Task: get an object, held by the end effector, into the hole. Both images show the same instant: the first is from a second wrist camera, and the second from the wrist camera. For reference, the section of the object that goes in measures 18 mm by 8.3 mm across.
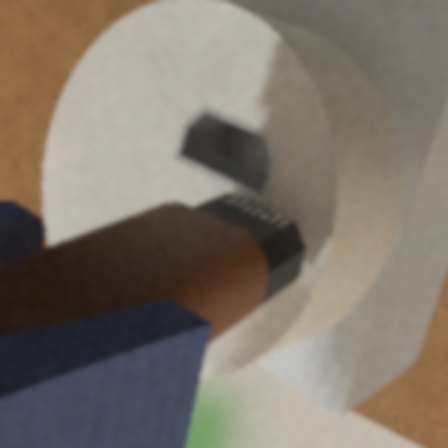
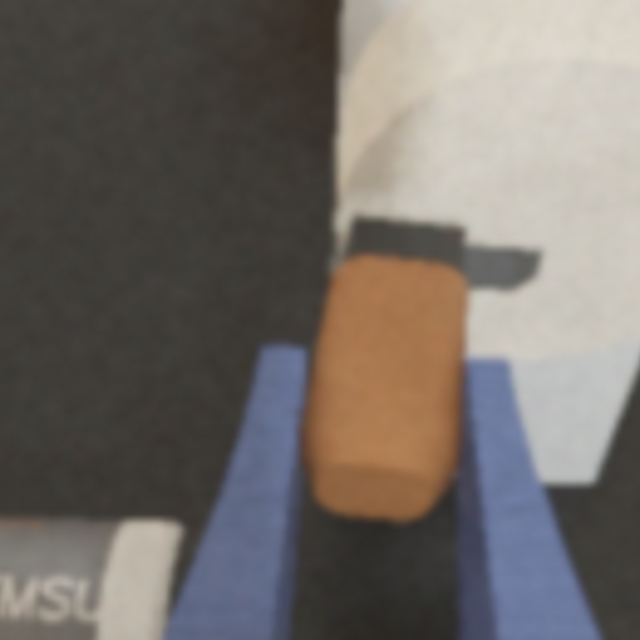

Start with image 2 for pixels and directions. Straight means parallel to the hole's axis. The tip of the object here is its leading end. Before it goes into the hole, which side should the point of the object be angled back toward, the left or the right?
It should be angled back toward the left.

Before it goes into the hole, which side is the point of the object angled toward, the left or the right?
It's angled toward the right.

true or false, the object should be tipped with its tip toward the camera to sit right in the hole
true

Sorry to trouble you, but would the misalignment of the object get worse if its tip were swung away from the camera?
Yes

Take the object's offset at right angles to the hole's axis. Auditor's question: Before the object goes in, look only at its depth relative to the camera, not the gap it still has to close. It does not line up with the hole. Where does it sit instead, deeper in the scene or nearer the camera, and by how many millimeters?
Nearer the camera, 10.3 mm

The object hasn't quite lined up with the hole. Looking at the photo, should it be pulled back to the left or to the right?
It should be pulled back to the right.
